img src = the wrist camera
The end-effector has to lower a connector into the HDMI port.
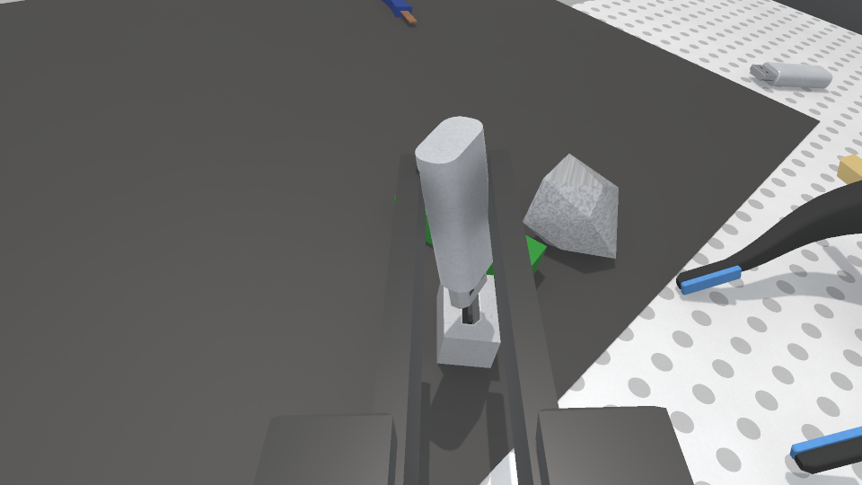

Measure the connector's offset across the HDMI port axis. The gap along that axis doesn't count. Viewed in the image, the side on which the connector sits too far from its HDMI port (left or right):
Left
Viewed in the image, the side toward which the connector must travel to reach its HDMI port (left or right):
Right
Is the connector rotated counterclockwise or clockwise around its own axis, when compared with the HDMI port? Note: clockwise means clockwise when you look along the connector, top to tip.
clockwise
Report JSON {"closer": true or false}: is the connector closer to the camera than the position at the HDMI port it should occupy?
{"closer": true}
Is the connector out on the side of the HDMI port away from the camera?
No
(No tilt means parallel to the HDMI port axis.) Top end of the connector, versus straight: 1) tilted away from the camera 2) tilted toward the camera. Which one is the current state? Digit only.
2
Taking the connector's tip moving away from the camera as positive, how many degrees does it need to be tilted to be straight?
-5°
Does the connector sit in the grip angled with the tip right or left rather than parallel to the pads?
right
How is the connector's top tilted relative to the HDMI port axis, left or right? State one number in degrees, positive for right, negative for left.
-16
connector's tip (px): (471, 290)
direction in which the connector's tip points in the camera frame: [0.14, 0.71, 0.69]
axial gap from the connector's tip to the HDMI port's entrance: 11 mm
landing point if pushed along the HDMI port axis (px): (463, 316)
